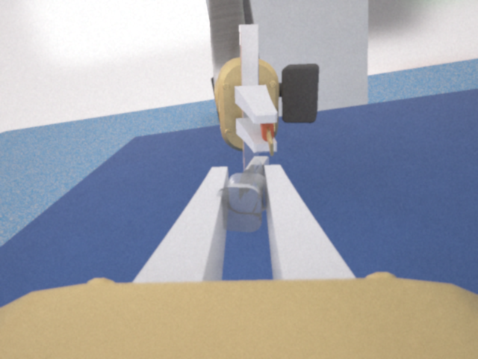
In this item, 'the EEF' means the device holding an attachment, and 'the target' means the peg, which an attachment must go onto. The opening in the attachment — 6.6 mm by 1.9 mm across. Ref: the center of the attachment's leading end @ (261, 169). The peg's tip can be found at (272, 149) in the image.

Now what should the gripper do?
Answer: Swing the attachment's rear end 10 degrees right and 8 degrees away from the camera, pivoting on its leading end. Shift the attachment 5.7 mm right. Then guide it straight on.

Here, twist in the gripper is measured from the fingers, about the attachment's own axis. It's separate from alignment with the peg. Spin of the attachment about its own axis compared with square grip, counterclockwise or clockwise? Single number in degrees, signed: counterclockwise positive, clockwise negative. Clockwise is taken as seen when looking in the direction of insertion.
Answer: -1

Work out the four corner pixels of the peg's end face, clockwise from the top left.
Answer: (270, 143), (273, 143), (273, 155), (270, 156)

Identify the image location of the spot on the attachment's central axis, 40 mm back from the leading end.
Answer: (240, 207)

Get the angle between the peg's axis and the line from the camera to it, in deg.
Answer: 19 degrees

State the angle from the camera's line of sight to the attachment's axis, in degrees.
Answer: 18 degrees

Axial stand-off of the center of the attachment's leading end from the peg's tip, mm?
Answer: 22.1 mm

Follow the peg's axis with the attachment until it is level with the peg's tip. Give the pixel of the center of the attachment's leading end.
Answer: (259, 151)

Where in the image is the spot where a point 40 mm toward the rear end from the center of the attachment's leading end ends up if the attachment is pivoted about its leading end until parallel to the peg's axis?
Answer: (267, 222)
